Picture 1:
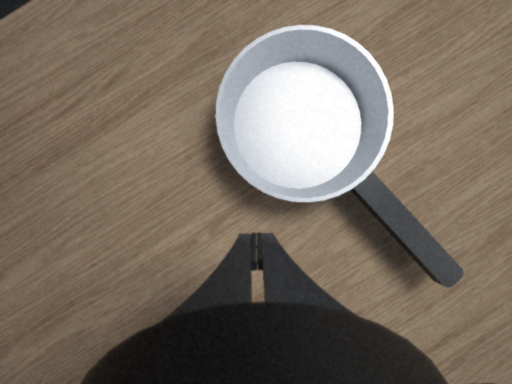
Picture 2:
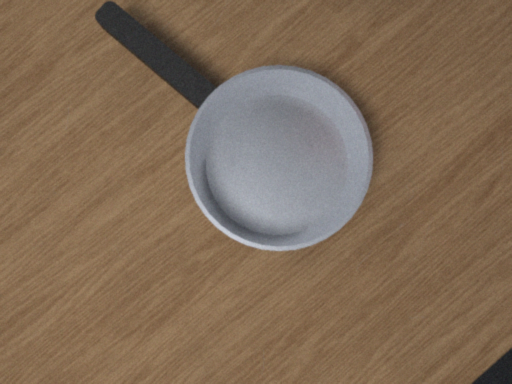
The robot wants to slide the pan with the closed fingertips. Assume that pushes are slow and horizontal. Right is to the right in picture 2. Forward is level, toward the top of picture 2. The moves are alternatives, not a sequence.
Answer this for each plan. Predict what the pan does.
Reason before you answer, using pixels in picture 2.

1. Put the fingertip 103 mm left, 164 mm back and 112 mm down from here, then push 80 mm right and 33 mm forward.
Center of mass: [269, 155]
Path: [191, 241] to [286, 202]
Looking along the push, its line passes 44 mm right of the center of mass.
Pushing on the right turns it counterclockwise.
Answer: It slides, and turns counterclockwise by about 35° (seen from above).

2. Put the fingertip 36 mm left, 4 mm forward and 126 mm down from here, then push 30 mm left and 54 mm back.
Center of mass: [269, 155]
Path: [270, 54] to [237, 112]
Looking along the push, its line passes 44 mm right of the center of mass.
Pushing on the right turns it counterclockwise.
Answer: It slides, and turns counterclockwise by about 10° (seen from above).
